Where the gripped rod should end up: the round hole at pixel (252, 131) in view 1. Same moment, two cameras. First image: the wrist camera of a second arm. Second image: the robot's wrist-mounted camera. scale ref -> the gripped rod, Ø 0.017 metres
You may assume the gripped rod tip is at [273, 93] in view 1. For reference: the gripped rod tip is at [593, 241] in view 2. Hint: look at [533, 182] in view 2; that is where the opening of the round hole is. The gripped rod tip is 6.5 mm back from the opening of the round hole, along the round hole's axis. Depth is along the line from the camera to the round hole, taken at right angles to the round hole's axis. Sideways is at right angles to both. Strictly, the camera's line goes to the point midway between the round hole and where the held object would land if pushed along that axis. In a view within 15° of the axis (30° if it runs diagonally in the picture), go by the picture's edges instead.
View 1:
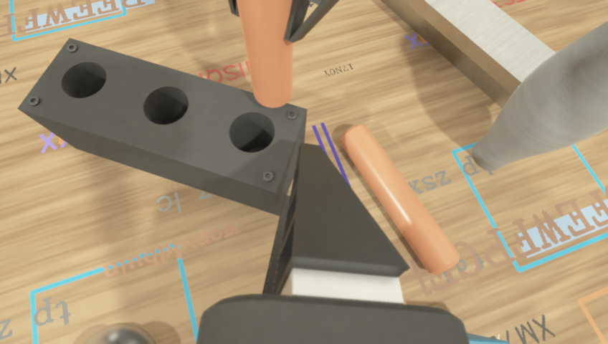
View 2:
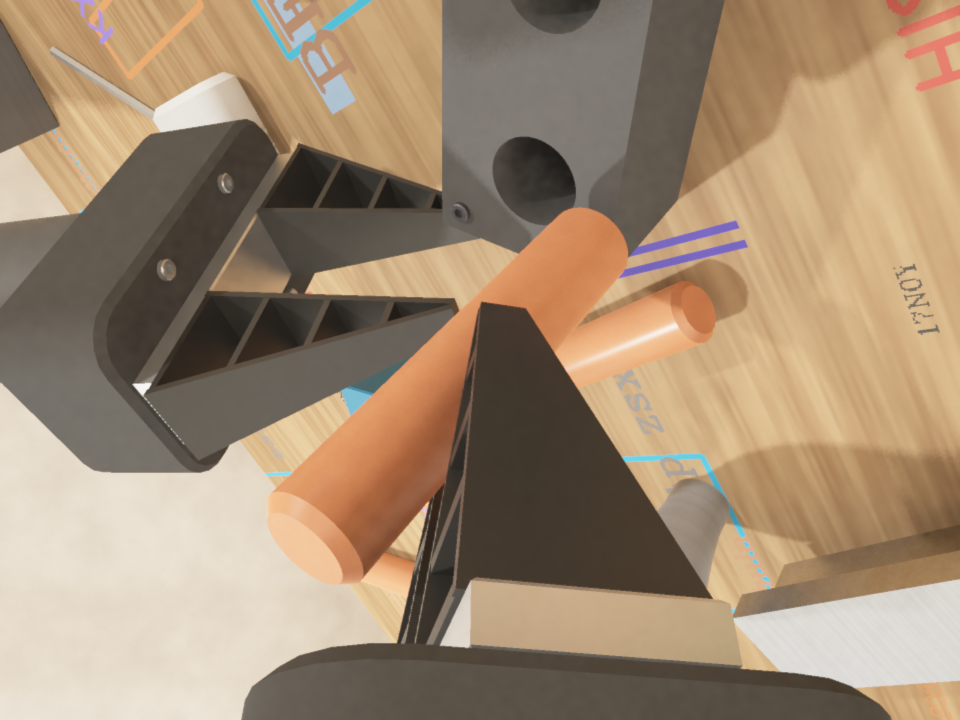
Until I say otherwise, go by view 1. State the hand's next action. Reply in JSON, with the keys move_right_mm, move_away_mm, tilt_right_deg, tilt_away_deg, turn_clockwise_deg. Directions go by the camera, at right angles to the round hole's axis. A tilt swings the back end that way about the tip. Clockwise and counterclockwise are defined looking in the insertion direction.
{"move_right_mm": -11.9, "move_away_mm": -13.9, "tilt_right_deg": 0, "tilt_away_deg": 0, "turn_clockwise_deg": 0}
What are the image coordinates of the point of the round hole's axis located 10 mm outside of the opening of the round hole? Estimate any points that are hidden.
[249, 120]
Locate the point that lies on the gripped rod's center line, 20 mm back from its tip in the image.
[270, 63]
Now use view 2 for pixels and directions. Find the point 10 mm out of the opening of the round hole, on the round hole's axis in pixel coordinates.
[508, 203]
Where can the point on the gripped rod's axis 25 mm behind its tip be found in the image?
[530, 308]
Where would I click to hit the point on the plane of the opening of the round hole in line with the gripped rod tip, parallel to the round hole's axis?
[607, 226]
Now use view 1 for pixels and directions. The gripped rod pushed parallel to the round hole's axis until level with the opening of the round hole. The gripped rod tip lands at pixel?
[274, 101]
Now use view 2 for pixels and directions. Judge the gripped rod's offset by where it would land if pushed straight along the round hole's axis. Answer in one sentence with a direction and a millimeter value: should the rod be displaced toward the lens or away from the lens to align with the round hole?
It should be displaced 6.3 mm away from the lens.
